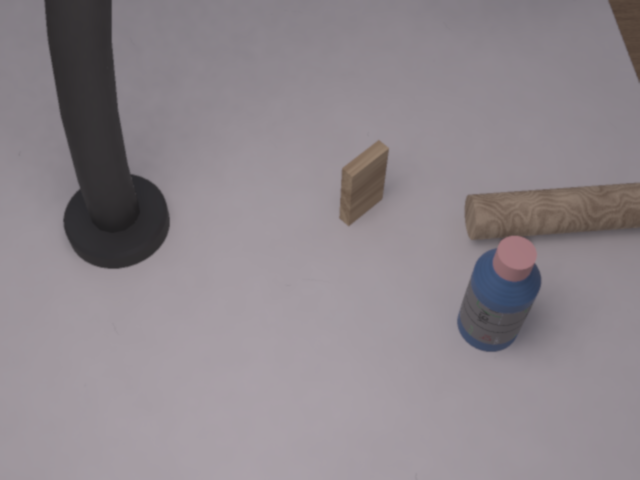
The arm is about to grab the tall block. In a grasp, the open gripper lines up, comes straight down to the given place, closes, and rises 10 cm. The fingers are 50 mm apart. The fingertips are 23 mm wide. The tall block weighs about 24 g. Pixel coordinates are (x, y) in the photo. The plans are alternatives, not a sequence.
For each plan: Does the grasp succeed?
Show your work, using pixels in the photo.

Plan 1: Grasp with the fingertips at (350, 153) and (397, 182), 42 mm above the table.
Way in: clear.
The fingers overlap it by 33 mm from their tips.
Width at the pads: 13 mm
Once gripped, the pads press on it head-on.
Weight: about 24 g
Center of mass: (363, 184), 16 mm horizontally from the middle of where it's gripped
The pads can hold that.
Answer: Yes.

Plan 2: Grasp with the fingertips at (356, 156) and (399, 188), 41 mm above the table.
Way in: clear.
The fingers overlap it by 33 mm from their tips.
Width at the pads: 12 mm
Once gripped, the pads press on it head-on.
Weight: about 24 g
Center of mass: (363, 184), 16 mm horizontally from the middle of where it's gripped
The pads can hold that.
Answer: Yes.
